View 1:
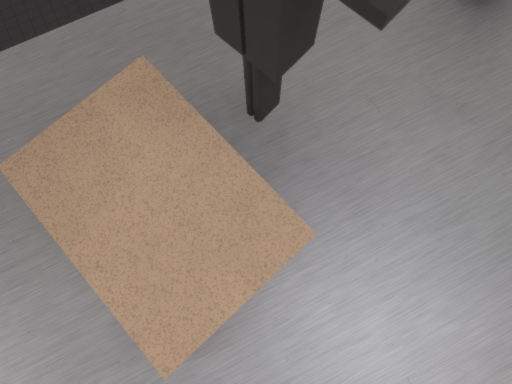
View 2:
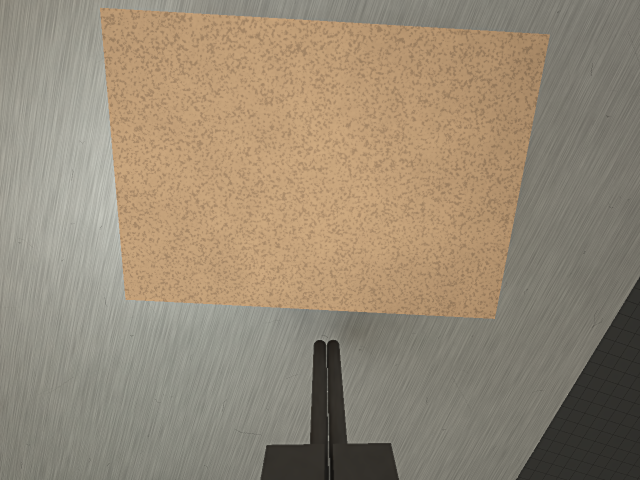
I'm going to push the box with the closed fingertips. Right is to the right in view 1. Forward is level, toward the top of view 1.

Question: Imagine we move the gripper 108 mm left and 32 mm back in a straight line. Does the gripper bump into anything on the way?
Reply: Yes
